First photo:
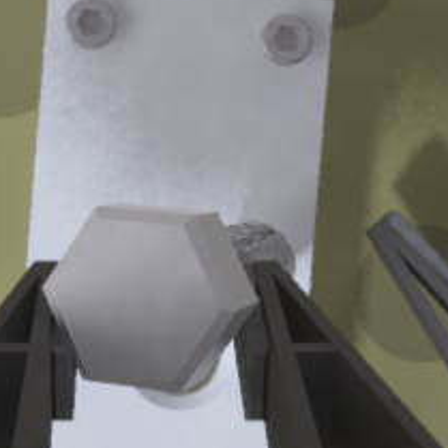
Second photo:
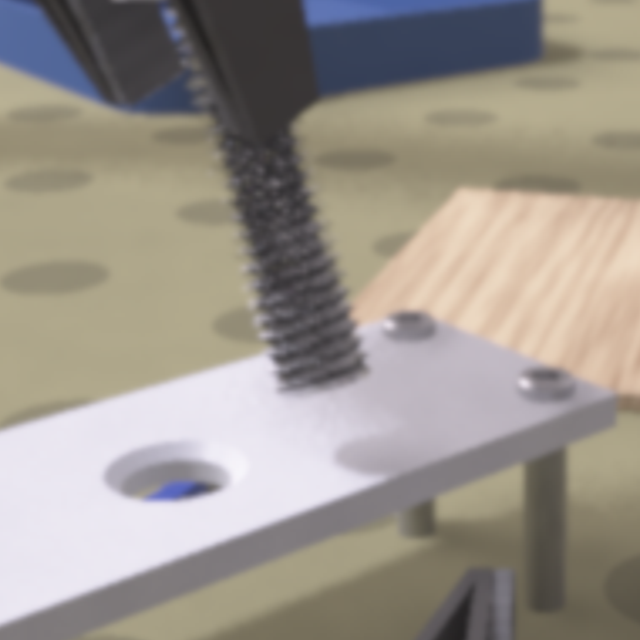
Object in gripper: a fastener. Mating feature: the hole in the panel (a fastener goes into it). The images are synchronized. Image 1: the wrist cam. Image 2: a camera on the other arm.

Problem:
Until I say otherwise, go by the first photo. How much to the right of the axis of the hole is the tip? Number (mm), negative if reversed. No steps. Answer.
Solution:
8.8
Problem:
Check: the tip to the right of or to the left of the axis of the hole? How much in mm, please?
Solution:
8.8 mm right
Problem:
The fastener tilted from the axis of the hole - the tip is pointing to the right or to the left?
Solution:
right
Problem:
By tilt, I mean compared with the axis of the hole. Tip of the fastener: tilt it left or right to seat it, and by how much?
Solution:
Left by 18°
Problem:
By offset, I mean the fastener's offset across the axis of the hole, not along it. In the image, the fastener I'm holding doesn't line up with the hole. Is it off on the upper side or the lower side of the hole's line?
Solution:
upper
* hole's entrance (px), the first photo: (179, 355)
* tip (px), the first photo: (256, 263)
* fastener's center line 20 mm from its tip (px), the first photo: (213, 276)
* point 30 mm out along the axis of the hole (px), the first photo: (191, 393)
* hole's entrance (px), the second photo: (175, 469)
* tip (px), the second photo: (324, 384)
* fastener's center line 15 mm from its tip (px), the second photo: (282, 231)
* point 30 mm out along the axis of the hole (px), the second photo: (138, 162)
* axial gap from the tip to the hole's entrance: 7.8 mm
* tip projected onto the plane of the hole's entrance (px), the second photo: (329, 457)
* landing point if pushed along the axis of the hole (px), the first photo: (250, 258)
